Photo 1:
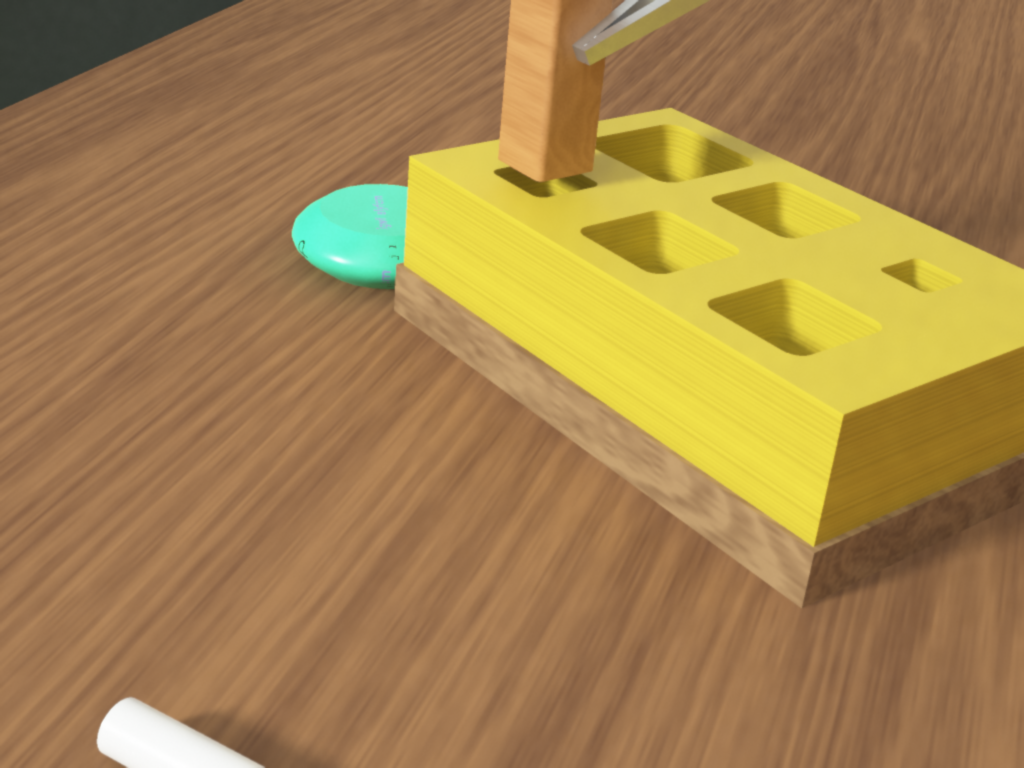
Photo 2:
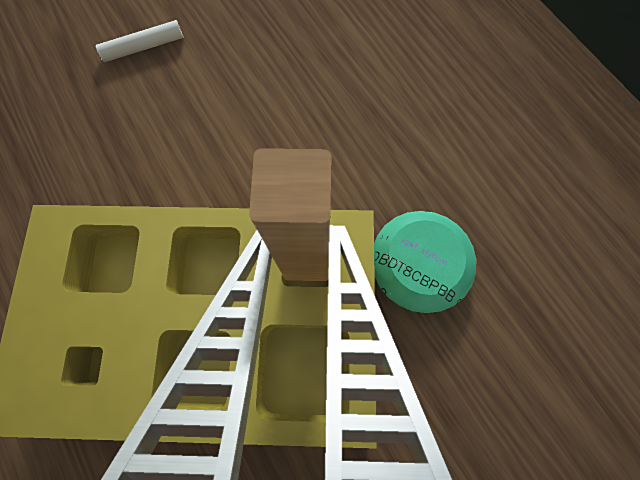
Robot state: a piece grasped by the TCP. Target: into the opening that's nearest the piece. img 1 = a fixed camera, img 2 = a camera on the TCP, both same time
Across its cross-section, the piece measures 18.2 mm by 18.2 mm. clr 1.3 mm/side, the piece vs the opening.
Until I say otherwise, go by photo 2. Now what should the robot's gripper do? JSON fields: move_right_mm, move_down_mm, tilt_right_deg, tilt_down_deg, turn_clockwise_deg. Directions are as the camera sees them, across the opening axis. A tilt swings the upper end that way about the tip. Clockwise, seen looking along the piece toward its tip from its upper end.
{"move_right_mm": 0.0, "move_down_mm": 0.5, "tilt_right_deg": 0, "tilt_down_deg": 0, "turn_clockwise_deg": 0}
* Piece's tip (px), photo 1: [545, 164]
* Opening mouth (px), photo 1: [545, 178]
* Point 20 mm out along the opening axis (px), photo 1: [553, 102]
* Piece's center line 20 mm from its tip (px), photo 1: [552, 87]
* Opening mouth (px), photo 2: [307, 262]
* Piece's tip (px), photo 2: [306, 258]
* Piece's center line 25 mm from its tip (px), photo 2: [303, 241]
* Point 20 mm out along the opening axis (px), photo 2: [304, 249]
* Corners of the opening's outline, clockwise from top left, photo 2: [283, 237], [332, 238], [332, 287], [281, 286]
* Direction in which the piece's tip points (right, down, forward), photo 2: [0.02, 0.28, 0.96]
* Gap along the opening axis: 4 mm
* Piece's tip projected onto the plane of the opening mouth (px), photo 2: [307, 260]
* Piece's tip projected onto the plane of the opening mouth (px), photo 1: [543, 178]
